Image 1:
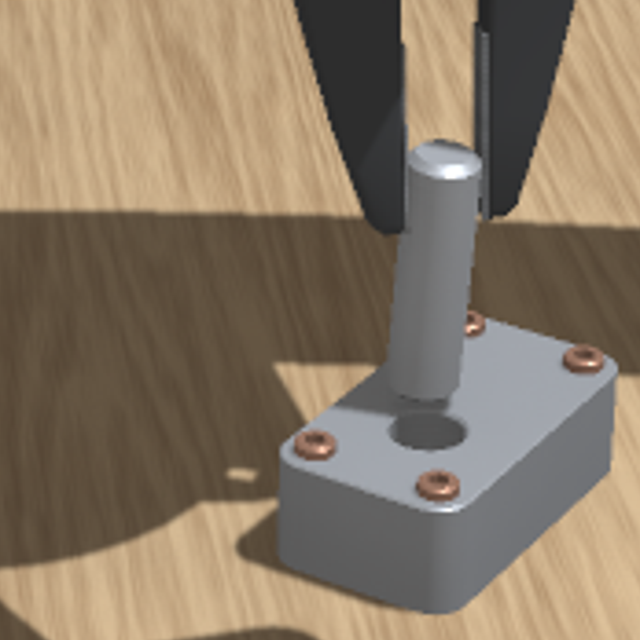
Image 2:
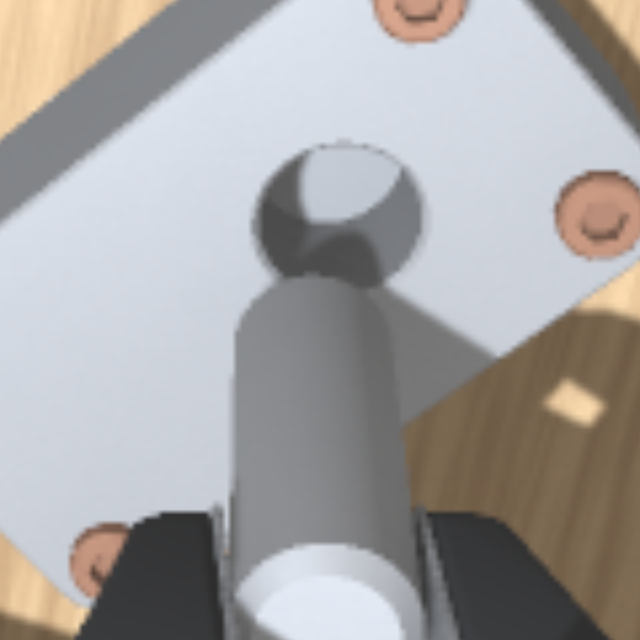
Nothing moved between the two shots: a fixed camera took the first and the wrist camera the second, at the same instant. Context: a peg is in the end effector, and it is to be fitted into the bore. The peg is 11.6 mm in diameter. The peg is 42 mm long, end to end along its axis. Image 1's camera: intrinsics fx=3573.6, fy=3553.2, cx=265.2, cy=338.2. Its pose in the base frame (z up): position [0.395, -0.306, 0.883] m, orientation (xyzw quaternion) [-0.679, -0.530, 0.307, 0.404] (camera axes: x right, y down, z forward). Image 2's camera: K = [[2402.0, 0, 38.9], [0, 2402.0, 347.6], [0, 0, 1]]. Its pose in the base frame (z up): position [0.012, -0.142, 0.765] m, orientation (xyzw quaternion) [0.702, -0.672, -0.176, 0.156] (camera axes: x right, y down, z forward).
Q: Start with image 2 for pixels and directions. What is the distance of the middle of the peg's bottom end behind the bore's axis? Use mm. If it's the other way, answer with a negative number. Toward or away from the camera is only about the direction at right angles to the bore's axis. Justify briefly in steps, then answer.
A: Image 2: tip at (312, 339), bore at (340, 224)
Image 1: tip at (421, 388), bore at (427, 429)
Let g be the gap along the axis, d the offset away from image 2's camera, and s the offset to the right in image 2
s ≈ -3.3 mm
In image 2 it looks 8.0 mm out along the axis: 0.42 g + 0.91 d + 0.02 s = 8.0
In image 1 it looks 6.4 mm out along the axis: 0.86 g + 0.43 d - 0.26 s = 6.4
Solving: g = 2.6 mm, d = 7.7 mm
Answer: +7.7
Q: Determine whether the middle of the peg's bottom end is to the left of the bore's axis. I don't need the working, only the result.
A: yes
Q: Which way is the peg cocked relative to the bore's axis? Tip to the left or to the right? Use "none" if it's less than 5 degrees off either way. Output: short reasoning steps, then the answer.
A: Tip at (312, 339)
30 mm back along its center line: (321, 541)
If it were straight, that would be at (342, 555)
The difference has a component of 17.8 px to the left
At about 16.0 px/mm, that's 17.8 / 16.0 = 1.1 mm
Its tail end leans asin(1.1 / 30) = 2° that way, so its tip points to the right
Answer: none
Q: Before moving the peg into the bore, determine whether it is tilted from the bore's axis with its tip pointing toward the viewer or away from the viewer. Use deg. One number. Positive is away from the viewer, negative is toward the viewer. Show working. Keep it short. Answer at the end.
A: If it were straight, the peg would be seen about 27° from end-on
It's seen about 25° from end-on
Its tail end leans 27 - 25 = 2° toward the viewer, so its tip points away from the viewer
Answer: +2
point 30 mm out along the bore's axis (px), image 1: (433, 258)
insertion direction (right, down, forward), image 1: [-0.01, 0.88, 0.48]
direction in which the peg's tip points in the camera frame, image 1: [-0.06, 0.86, 0.50]
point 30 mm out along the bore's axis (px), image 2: (375, 422)
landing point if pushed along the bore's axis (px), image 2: (310, 324)
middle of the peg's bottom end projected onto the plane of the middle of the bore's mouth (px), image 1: (421, 402)
